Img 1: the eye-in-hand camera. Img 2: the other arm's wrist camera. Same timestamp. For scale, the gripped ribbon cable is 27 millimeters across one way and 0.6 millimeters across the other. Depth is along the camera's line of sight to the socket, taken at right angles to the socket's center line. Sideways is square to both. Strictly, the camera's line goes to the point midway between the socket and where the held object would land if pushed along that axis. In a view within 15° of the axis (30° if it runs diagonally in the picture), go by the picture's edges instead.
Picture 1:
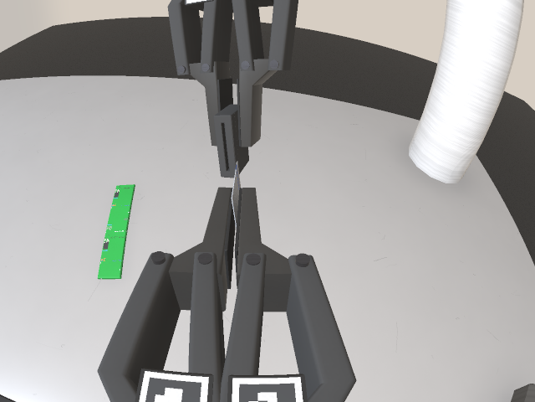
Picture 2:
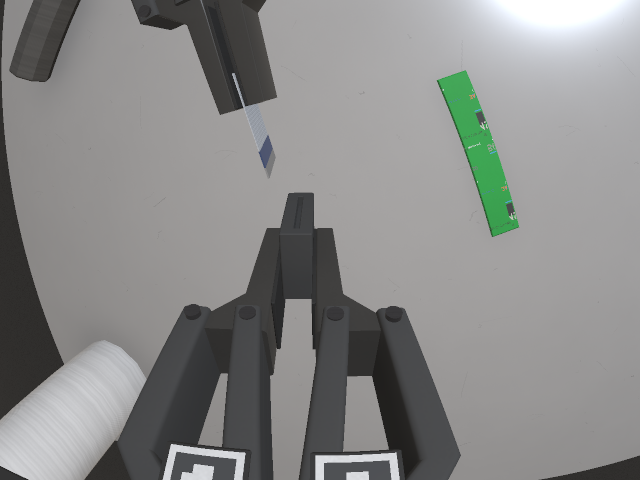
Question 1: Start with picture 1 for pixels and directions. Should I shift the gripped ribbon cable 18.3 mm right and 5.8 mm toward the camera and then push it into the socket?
No. That move goes the wrong way. Swing the gripped ribbon cable's back end 11 degrees left and 12 degrees away from the camera, pivoting on its leading end. Shift the gripped ribbon cable 18.3 mm left and 5.8 mm toward the camera. Then guide it straight in.
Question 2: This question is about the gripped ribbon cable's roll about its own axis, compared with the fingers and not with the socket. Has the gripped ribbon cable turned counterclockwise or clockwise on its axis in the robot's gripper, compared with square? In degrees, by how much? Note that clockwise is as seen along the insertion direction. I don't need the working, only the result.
6 degrees counterclockwise
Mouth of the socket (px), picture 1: (225, 148)
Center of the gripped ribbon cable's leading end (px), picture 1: (240, 185)
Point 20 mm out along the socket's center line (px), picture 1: (210, 163)
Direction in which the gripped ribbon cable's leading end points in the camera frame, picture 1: [-0.04, -0.50, 0.87]
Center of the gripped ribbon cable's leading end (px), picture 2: (272, 167)
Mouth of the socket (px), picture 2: (298, 210)
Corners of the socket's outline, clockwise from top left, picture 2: (298, 196), (302, 196), (298, 227), (293, 227)
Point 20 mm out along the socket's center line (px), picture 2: (297, 153)
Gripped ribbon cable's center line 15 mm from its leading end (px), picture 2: (259, 129)
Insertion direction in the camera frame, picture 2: [0.00, 0.89, 0.46]
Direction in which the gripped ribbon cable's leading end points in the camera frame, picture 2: [0.27, 0.84, 0.47]
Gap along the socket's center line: 11.0 mm
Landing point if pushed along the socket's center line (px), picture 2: (273, 194)
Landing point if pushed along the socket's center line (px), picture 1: (246, 175)
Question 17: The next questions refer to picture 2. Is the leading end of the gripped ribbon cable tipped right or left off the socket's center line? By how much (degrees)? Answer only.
16 degrees right
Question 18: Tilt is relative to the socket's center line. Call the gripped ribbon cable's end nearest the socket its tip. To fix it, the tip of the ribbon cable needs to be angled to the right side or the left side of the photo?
It needs to be angled to the left side.
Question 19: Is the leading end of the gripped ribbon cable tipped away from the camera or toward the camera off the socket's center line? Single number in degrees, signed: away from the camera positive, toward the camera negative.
0
